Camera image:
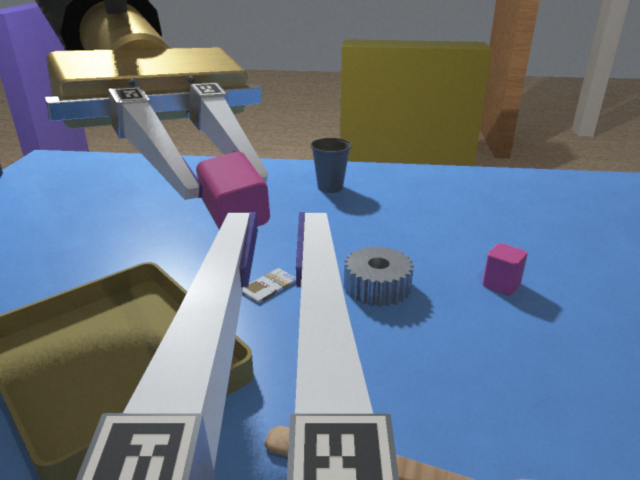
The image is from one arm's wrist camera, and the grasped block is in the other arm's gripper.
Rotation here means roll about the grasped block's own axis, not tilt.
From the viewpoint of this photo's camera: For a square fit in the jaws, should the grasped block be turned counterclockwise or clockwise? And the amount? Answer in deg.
clockwise, 10.5°
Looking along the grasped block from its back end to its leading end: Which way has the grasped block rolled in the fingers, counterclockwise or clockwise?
clockwise
